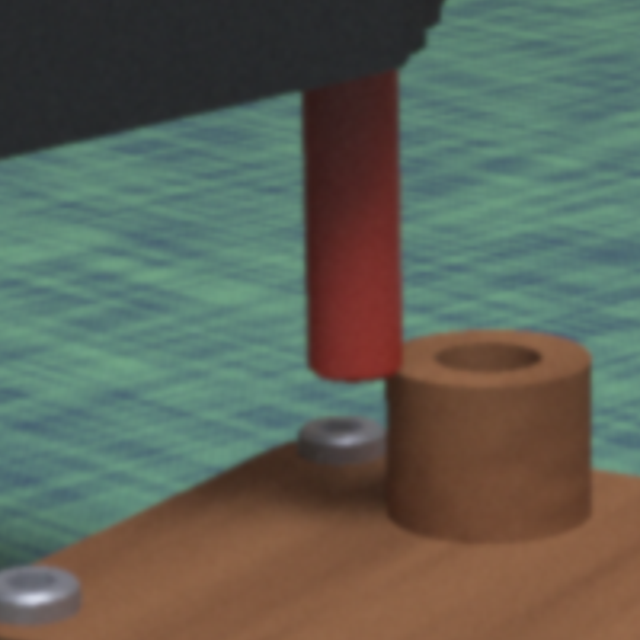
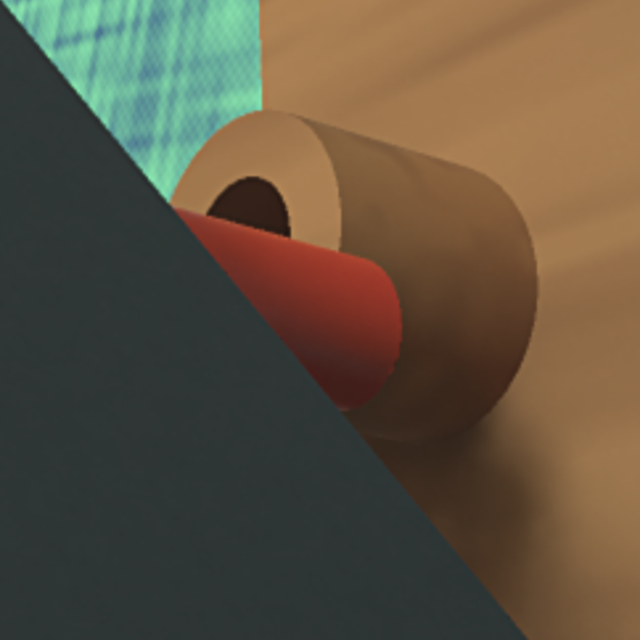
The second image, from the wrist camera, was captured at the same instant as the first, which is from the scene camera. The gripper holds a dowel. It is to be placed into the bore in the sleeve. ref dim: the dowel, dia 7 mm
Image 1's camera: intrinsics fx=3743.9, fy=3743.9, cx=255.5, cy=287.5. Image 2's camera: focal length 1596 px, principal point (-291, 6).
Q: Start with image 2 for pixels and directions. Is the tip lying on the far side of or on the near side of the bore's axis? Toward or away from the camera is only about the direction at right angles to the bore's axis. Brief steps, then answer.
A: Image 2: tip at (354, 335), bore at (239, 251)
Image 1: tip at (355, 371), bore at (487, 357)
Let g be the gap along the axis, d the offset away from image 2's camera, and s the offset downward in image 2
s ≈ 2.5 mm
In image 2 it looks -5.7 mm out along the axis: 0.82 g + 0.57 d - 0.01 s = -5.7
In image 1 it looks -9.6 mm across the axis (right is positive): 0.8 d - 0.6 s = -9.6
Solving: g = 0.1 mm, d = -10.1 mm
Answer: near side
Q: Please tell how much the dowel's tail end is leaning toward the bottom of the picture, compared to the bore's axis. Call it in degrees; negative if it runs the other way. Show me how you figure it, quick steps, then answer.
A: Tip at (354, 335)
10 mm back along its center line: (167, 287)
If it were straight, that would be at (167, 287)
The difference has a component of 0.4 px toward the bottom of the picture
At about 22.79 px/mm, that's 0.4 / 22.79 = 0.0 mm
Its tail end leans asin(0.0 / 10) = 0° that way
Answer: 0
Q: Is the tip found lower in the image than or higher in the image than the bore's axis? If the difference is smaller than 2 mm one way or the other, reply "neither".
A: lower
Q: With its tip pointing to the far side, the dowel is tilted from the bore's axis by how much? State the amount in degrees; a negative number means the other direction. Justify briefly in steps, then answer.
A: If it were straight, the dowel would be seen about 51° from end-on
It's seen about 51° from end-on
Its tail end leans 51 - 51 = 0°
Answer: 0
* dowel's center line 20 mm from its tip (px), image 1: (350, 101)
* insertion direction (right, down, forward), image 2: [0.93, 0.27, 0.26]
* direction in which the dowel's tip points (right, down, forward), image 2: [0.93, 0.27, 0.26]
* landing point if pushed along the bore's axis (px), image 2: (357, 336)
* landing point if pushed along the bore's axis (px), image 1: (355, 373)
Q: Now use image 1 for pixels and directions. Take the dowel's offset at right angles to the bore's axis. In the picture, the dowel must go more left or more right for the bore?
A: More right
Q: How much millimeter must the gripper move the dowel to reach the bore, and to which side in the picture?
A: 9.7 mm to the right
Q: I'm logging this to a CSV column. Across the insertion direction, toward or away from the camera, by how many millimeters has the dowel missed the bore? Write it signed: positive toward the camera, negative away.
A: 3.9
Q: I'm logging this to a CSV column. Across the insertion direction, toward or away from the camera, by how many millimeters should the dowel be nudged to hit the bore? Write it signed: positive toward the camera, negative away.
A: -3.9
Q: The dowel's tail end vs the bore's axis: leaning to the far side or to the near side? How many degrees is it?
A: 0°
